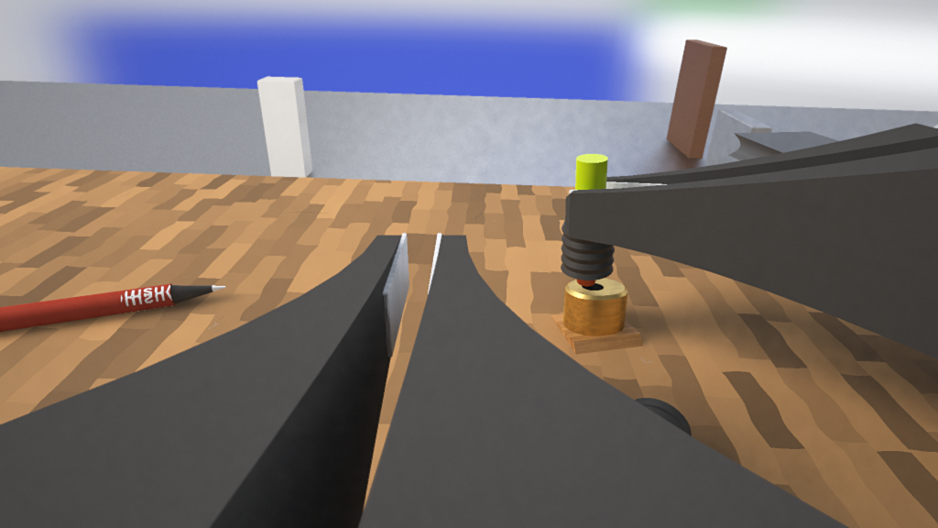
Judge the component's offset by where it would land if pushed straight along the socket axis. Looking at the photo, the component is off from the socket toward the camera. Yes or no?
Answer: Yes
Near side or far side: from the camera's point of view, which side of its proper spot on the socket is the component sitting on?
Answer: Near side
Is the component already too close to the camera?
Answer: Yes
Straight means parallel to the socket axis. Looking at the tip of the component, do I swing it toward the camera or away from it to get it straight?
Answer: Toward
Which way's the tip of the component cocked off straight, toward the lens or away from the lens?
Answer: Away
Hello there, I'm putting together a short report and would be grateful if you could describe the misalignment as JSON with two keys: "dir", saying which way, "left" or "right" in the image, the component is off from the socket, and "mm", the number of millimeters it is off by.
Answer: {"dir": "left", "mm": 2.3}
